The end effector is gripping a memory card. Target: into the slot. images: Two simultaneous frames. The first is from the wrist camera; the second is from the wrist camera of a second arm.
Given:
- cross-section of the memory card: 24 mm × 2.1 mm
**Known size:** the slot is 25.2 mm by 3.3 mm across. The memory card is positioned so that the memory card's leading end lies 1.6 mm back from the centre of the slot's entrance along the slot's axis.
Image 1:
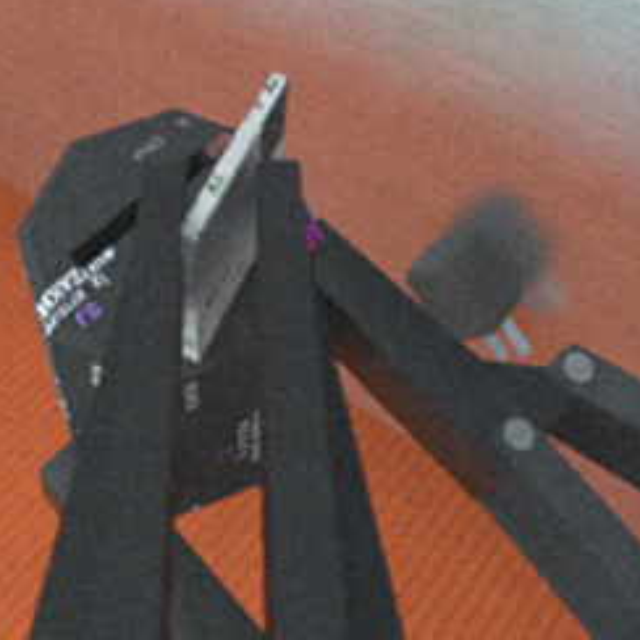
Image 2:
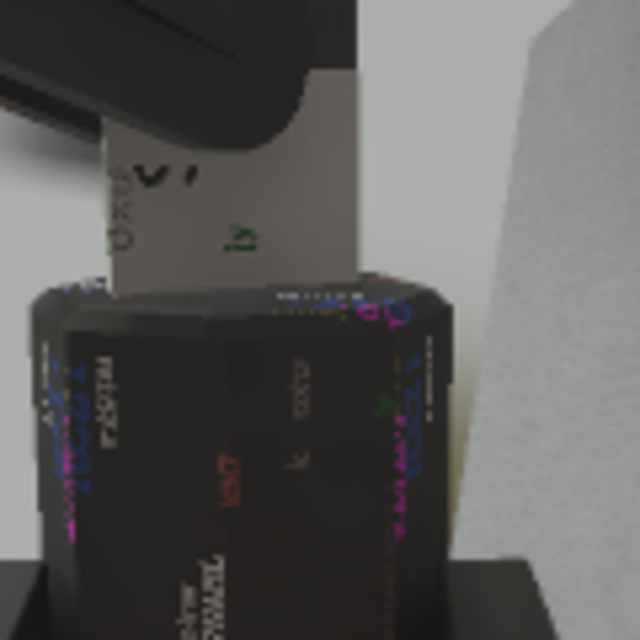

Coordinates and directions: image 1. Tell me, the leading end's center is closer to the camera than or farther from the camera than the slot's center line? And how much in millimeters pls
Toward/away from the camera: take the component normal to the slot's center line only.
12.9 mm closer

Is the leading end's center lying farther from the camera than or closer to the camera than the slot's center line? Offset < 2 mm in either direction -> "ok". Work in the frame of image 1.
closer

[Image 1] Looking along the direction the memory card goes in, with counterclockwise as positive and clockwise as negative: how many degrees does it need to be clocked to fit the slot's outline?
-19°

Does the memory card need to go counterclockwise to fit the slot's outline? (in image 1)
No

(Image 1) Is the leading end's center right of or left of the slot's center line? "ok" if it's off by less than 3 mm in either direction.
right

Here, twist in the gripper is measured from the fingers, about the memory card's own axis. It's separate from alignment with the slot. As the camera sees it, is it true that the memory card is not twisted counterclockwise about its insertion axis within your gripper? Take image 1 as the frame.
Yes

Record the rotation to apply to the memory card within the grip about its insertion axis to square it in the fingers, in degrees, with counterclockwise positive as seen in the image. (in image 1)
+26°
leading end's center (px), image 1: [232, 281]
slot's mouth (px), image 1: [144, 206]
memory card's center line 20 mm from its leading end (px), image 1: [234, 206]
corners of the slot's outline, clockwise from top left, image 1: [67, 254], [201, 146], [216, 160], [82, 270]
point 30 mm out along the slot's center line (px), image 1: [133, 81]
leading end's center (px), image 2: [236, 288]
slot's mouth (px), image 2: [243, 282]
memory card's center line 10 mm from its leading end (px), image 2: [233, 181]
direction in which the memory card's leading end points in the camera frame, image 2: [0.00, 0.97, 0.24]
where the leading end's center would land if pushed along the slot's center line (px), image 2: [236, 305]
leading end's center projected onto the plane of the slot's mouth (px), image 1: [232, 287]
